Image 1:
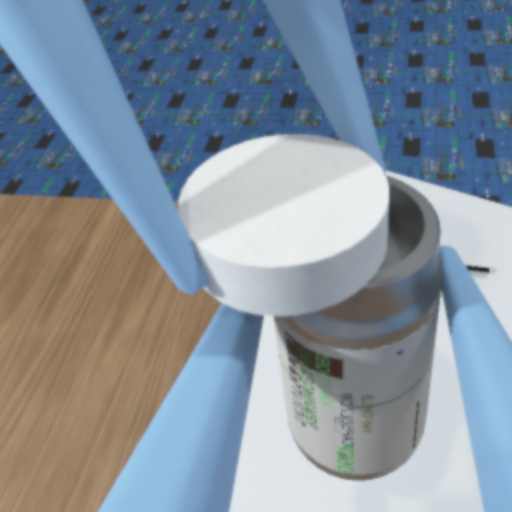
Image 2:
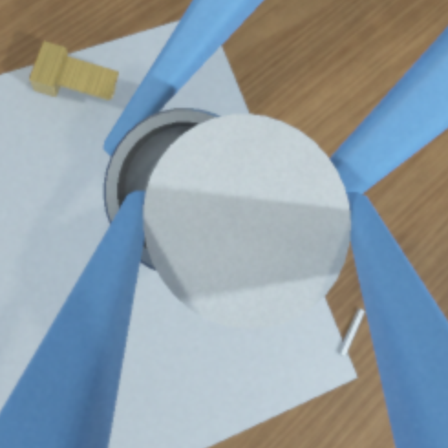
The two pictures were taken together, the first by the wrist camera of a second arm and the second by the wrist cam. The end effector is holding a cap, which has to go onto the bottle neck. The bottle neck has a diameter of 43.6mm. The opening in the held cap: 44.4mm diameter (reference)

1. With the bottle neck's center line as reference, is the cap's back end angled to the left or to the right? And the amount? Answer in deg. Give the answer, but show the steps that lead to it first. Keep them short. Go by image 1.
Leading end at [288, 235]
10 mm back along its center line: [285, 204]
If it were straight, that would be at [285, 204]
The difference has a component of 0.1 px to the right
At about 4.24 px/mm, that's 0.1 / 4.24 = 0.0 mm
Its back end leans asin(0.0 / 10) = 0° that way
Answer: 0°
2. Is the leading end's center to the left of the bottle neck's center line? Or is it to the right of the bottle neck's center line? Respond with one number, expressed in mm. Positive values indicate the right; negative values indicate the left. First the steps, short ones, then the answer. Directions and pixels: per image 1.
Leading end at [288, 235], bottle neck at [353, 219]
Gap along the axis ≈ 0.3 mm
Pushed straight on, it lands at [288, 236]
Its miss has a component of 65.5 px to the left
Scale that way ≈ 3.99 px/mm
Offset = 65.5 / 3.99 = 16.4 mm
Answer: -16.4
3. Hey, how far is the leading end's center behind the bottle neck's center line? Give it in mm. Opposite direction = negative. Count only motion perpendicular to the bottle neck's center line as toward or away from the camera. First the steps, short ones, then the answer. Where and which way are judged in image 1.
Leading end at [288, 235], bottle neck at [353, 219]
Gap along the axis ≈ 0.3 mm
Pushed straight on, it lands at [288, 236]
Its miss has a component of 13.8 px toward the viewer
Scale that way ≈ 2.73 px/mm
Offset = 13.8 / 2.73 = 5.1 mm
Answer: -5.1
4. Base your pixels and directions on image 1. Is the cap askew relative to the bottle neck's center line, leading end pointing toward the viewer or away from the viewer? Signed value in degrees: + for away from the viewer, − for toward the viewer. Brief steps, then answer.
Leading end at [288, 235]
10 mm back along its center line: [285, 204]
If it were straight, that would be at [285, 204]
The difference has a component of 0.2 px away from the viewer
At about 2.74 px/mm, that's 0.2 / 2.74 = 0.1 mm
Its back end leans asin(0.1 / 10) = 1° that way, so its leading end points toward the viewer
Answer: -1
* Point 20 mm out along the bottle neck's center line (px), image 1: [352, 154]
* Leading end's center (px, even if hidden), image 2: [245, 214]
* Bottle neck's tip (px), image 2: [183, 189]
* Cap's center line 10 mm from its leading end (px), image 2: [244, 216]
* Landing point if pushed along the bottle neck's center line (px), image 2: [245, 214]
